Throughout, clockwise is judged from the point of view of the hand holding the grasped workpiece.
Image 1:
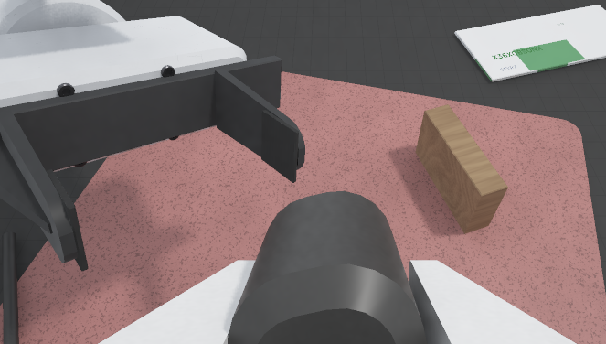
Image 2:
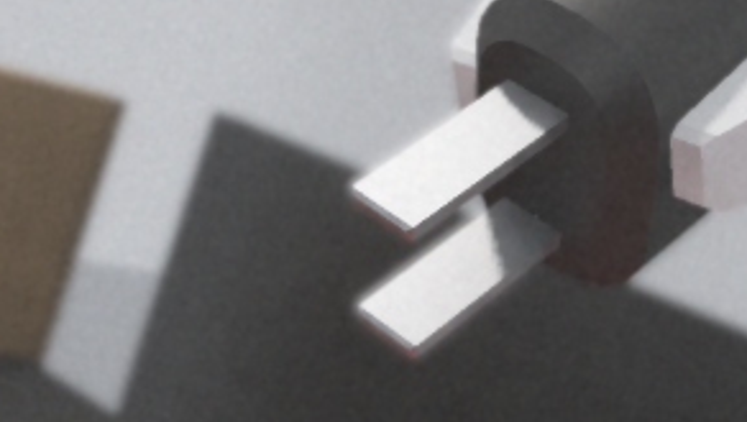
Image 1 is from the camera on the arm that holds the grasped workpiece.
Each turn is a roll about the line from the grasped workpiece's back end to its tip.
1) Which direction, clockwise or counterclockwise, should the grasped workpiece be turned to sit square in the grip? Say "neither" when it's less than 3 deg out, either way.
Clockwise
